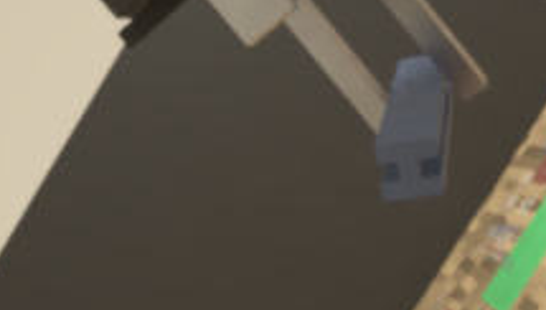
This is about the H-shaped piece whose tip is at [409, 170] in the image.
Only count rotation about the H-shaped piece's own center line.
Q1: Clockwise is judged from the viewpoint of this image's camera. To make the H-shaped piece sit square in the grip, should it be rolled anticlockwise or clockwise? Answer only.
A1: anticlockwise
